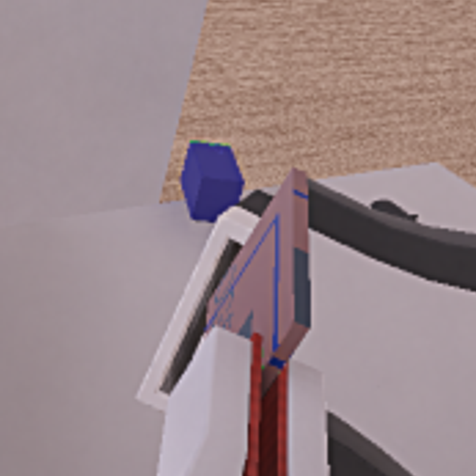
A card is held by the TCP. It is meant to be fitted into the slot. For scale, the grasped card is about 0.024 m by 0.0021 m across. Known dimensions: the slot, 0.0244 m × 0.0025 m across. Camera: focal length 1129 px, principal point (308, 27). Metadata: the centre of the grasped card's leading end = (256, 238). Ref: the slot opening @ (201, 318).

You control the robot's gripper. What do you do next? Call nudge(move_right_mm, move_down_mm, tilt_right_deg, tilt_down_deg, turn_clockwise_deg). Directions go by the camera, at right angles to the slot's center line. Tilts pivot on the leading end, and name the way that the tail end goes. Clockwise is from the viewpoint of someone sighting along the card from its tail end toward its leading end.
nudge(-9.8, 13.5, -5, -26, -5)
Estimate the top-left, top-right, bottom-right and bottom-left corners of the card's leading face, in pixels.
(292, 165), (307, 172), (222, 307), (208, 300)
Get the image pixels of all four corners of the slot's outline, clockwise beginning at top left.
(228, 238), (244, 245), (173, 399), (158, 391)
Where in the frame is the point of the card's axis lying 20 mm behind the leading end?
(252, 333)
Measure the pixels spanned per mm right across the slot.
6.8
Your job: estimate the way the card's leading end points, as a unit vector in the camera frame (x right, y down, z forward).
[-0.02, -0.39, 0.92]
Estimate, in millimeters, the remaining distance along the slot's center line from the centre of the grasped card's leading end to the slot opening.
Unclear when looking along the axis: about 6 to 25 mm. A side view would help.
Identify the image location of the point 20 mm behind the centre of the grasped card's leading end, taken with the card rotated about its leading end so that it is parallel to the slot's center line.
(235, 261)
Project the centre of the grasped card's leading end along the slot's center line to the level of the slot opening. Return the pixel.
(268, 225)
